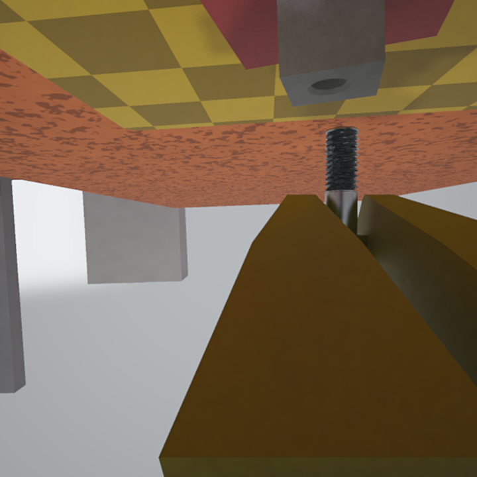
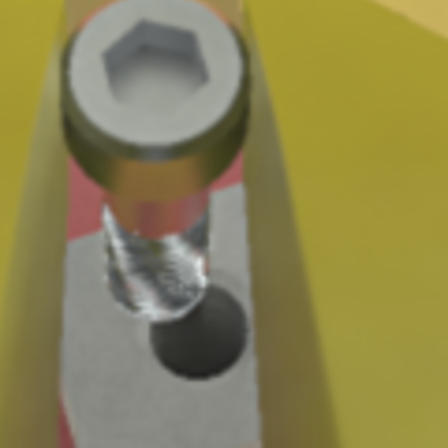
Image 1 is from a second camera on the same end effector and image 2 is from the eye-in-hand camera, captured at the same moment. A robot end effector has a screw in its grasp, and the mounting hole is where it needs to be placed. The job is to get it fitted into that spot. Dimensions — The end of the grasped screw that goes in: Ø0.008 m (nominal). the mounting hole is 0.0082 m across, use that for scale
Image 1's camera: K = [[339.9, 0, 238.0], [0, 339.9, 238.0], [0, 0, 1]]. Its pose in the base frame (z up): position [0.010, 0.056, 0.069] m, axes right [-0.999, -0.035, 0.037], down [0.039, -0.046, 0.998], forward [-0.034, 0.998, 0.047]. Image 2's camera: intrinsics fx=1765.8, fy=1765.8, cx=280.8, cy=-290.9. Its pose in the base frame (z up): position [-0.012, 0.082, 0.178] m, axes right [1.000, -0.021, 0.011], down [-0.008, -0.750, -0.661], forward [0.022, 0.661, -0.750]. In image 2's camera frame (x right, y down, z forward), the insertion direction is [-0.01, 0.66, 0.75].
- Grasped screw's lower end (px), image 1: [341, 130]
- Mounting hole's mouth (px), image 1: [328, 87]
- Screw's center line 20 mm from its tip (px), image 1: [341, 212]
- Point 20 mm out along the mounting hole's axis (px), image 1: [330, 170]
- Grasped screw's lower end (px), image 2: [157, 273]
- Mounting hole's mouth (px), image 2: [198, 326]
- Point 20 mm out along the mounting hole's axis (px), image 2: [192, 216]
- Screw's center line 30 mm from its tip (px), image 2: [155, 80]
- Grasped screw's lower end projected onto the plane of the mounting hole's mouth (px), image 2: [162, 327]
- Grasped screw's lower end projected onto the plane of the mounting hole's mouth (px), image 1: [340, 86]
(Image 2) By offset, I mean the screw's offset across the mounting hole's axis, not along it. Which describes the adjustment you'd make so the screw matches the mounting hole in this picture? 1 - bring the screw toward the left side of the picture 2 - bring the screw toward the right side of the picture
2
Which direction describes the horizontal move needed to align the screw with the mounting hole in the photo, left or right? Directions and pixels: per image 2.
Right
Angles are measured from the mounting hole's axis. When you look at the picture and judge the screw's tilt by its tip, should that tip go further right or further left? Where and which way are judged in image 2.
The tip should go further right.
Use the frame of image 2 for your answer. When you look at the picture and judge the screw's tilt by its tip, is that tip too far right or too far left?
The tip is too far left.
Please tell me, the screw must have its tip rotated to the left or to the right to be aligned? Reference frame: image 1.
To the left.
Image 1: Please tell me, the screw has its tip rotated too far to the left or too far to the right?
Too far to the right.
